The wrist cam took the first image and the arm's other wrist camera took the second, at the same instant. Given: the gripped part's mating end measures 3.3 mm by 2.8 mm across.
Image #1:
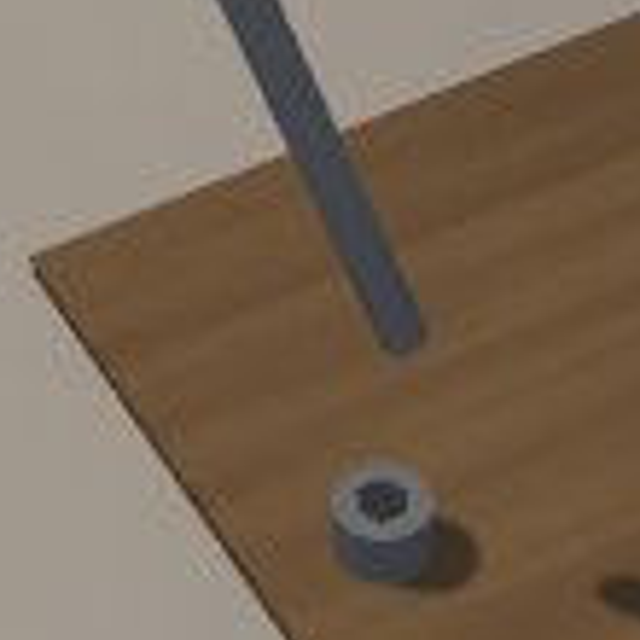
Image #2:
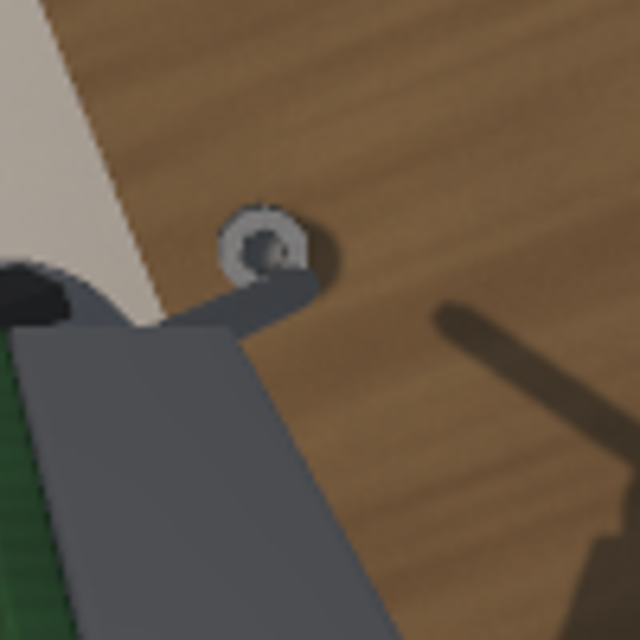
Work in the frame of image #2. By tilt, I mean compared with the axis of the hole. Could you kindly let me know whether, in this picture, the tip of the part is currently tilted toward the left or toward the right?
The tip is tilted toward the right.
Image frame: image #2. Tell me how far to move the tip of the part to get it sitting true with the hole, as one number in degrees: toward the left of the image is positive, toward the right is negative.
17°
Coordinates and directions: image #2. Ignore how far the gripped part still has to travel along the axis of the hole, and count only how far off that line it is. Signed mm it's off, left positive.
-1.5 mm
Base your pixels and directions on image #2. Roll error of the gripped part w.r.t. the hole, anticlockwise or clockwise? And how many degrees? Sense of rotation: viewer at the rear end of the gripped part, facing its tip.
Hard to tell from this view: probably between 49 degrees clockwise and 12 degrees clockwise. I'd look again from closer, or from another side.
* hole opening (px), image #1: [382, 500]
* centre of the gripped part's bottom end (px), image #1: [406, 340]
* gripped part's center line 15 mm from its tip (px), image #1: [336, 190]
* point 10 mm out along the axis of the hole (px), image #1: [382, 406]
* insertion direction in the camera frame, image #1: [0.14, 0.72, 0.68]
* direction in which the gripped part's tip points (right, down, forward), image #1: [0.42, 0.67, 0.61]
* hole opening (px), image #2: [264, 252]
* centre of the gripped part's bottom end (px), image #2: [299, 285]
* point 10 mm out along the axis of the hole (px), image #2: [272, 268]
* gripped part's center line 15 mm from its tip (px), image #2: [251, 307]
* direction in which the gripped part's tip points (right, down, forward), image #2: [0.42, -0.07, 0.90]
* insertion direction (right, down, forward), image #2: [0.14, -0.10, 0.98]
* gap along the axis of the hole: 16.9 mm
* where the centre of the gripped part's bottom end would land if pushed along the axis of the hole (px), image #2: [283, 258]
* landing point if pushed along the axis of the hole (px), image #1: [405, 503]
